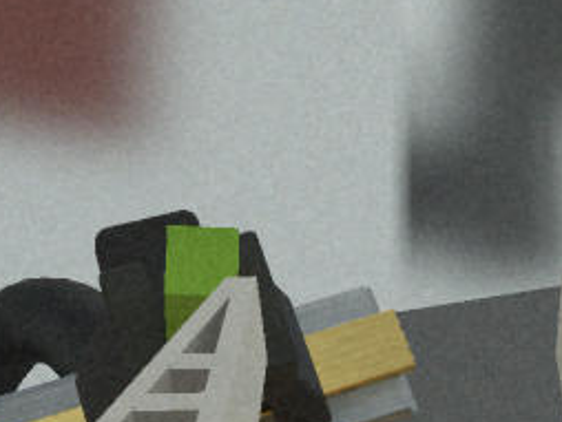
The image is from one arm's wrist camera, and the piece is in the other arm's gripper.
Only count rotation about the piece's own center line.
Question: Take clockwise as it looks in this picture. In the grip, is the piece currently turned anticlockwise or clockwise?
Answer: clockwise
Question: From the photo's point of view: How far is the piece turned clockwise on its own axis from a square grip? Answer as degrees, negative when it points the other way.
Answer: 19.0
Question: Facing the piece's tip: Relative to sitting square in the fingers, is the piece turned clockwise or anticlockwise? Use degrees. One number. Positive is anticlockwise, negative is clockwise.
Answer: -19.0
